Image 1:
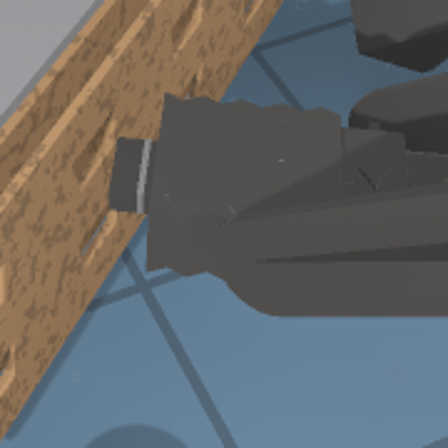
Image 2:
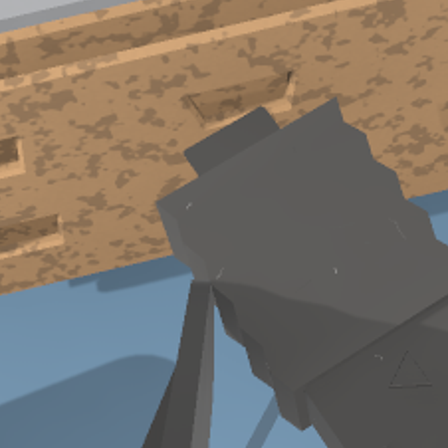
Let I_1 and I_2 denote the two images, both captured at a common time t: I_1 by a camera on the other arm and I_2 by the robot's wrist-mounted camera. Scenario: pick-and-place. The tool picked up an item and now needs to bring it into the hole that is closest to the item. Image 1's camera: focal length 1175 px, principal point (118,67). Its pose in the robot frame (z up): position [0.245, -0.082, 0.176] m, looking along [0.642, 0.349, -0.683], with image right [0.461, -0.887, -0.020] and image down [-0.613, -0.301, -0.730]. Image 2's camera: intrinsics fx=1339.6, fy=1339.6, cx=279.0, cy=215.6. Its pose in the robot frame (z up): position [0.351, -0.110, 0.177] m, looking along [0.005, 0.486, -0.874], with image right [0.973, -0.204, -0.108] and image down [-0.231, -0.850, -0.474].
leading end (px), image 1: (112,175)
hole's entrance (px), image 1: (96,151)
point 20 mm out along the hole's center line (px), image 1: (216,196)
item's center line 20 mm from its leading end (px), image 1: (246,189)
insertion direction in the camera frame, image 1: [-0.89, -0.30, 0.35]
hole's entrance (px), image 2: (243,102)
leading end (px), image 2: (224,139)
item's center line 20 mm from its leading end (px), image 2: (316,266)
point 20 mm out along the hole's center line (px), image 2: (277,246)
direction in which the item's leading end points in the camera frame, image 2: [-0.53, -0.73, 0.43]
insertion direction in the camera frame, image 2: [-0.20, -0.85, 0.49]
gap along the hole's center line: 4 mm
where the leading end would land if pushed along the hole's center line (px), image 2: (217,108)
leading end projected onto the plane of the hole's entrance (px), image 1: (86,165)
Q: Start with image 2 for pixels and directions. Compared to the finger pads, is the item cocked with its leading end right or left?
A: left
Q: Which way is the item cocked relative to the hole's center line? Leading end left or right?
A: left
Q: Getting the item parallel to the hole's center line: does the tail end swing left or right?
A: left
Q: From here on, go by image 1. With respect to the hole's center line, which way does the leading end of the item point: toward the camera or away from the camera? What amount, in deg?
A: toward, 14 degrees
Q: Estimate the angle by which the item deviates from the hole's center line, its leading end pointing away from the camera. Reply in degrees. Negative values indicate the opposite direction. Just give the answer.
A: -14
